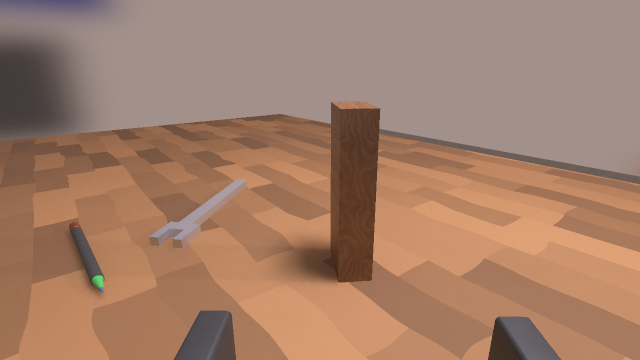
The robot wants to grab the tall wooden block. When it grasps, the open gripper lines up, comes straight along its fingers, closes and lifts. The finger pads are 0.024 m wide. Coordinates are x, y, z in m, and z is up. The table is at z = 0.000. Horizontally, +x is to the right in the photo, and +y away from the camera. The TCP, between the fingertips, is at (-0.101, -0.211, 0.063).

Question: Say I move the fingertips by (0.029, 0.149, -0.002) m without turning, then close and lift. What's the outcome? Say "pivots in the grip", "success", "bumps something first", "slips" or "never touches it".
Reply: success

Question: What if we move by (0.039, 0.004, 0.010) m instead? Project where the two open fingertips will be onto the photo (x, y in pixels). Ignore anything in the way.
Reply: (348, 302) and (601, 307)

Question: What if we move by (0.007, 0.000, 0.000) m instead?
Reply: (256, 336) and (509, 341)

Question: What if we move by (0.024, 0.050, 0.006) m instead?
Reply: (309, 248) and (492, 251)

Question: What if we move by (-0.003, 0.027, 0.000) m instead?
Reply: (243, 288) and (451, 292)

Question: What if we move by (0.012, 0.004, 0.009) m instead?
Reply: (272, 307) and (522, 312)

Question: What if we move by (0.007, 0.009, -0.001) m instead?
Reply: (260, 319) and (495, 324)

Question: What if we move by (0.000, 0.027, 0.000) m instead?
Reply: (250, 289) and (458, 293)
